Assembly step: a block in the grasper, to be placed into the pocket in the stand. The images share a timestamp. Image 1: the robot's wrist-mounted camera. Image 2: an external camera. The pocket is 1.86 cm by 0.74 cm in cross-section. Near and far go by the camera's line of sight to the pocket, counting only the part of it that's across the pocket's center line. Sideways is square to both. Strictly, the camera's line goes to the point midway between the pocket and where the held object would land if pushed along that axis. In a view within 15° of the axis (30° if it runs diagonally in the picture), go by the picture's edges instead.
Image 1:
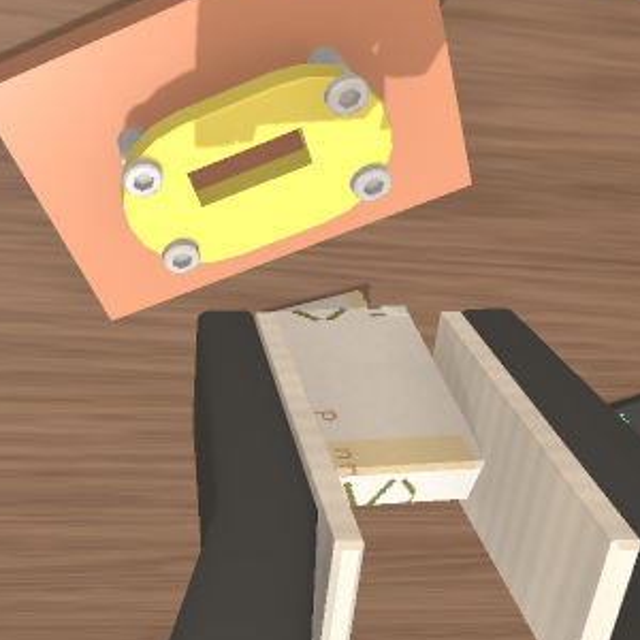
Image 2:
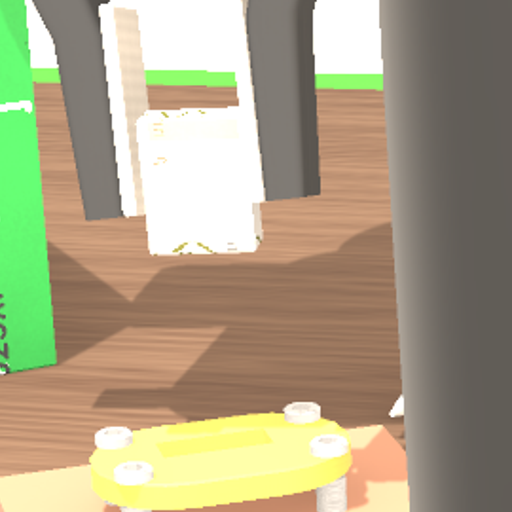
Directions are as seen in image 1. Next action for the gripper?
Turn the block 23.4° counterclockwise, as seen from its back end. Move the block 0.7 mm left and 0.7 mm toward the camera. Then push it straight in.
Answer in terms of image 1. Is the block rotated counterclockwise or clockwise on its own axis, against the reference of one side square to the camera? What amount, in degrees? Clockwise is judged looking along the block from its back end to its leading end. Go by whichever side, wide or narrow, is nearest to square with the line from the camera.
clockwise, 24.9°
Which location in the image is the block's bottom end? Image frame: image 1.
(327, 324)
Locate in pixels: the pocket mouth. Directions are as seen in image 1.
(250, 168)
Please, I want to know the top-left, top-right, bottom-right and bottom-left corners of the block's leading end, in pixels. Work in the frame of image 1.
(264, 312), (397, 305), (388, 335), (258, 342)
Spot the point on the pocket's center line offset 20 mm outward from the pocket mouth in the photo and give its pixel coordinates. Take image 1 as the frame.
(287, 251)
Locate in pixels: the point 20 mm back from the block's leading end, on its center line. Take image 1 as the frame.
(385, 464)
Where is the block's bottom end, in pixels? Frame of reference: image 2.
(206, 249)
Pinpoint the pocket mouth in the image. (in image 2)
(214, 443)
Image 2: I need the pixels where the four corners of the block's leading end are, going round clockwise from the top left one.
(160, 246), (259, 242), (253, 252), (154, 255)
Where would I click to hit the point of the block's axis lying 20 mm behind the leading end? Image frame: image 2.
(195, 129)
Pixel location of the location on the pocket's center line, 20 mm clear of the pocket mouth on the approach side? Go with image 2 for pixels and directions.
(206, 328)
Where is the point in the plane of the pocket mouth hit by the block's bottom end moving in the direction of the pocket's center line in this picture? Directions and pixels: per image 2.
(219, 443)
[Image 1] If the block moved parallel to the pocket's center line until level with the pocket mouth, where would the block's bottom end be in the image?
(255, 169)
